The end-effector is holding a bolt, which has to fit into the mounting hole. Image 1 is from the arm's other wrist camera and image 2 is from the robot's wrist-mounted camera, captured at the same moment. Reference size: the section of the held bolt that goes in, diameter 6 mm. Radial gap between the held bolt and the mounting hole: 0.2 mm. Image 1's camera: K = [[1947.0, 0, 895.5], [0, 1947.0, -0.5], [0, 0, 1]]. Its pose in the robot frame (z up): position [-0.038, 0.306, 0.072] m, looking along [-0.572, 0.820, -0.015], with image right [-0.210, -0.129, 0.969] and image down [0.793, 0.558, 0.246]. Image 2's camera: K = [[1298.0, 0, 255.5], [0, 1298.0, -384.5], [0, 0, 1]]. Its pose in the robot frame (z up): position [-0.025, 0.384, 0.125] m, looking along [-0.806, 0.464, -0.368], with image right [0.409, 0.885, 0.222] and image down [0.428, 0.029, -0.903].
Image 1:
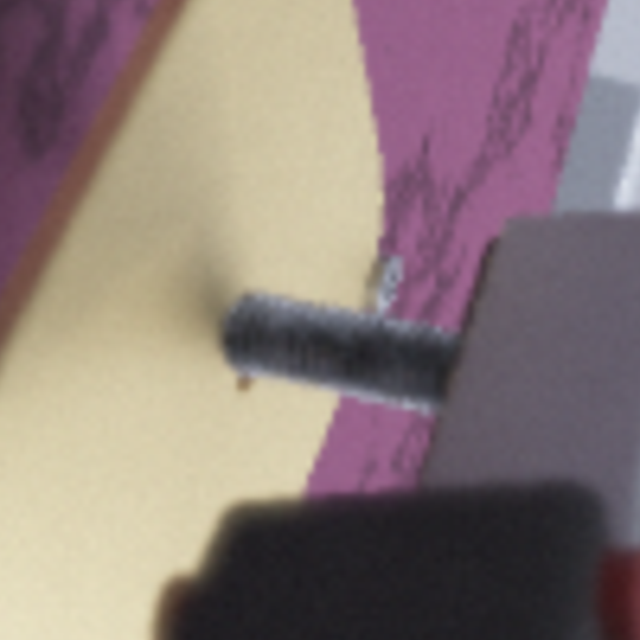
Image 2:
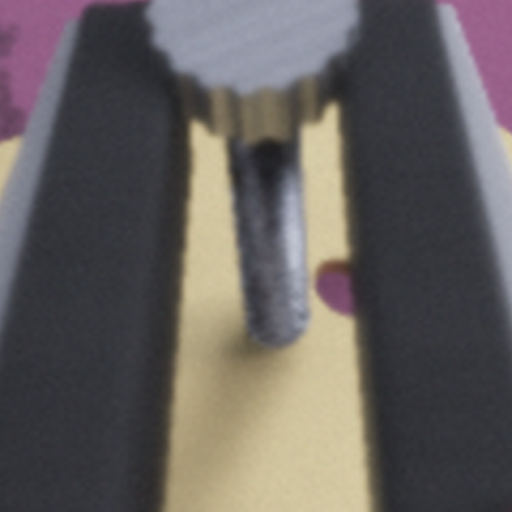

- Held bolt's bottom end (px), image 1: [243, 330]
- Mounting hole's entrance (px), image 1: [255, 352]
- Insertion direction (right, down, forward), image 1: [-0.97, -0.25, 0.01]
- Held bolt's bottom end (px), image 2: [276, 316]
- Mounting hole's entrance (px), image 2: [346, 287]
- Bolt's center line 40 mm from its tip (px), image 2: [253, 14]
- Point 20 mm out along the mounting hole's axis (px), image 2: [405, 118]
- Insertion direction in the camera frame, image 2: [-0.22, 0.90, 0.37]
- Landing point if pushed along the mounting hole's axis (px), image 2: [274, 324]
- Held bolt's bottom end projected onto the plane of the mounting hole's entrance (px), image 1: [228, 326]
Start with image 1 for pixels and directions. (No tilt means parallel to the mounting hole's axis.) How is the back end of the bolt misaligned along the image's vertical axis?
Tilted up
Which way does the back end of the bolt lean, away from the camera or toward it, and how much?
Toward the camera, 20 degrees.
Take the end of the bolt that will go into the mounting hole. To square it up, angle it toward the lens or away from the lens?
Toward the lens
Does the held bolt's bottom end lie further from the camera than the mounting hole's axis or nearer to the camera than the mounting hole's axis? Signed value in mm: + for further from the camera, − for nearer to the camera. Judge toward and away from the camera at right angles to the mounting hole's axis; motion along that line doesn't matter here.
-8.4
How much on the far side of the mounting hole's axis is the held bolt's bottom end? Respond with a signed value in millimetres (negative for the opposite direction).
-8.4
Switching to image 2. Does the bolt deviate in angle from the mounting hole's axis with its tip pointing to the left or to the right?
Right
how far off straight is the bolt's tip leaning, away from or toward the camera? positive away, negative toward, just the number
+17°
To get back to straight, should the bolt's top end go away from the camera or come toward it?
Away
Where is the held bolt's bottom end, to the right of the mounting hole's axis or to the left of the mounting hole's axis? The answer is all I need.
Left
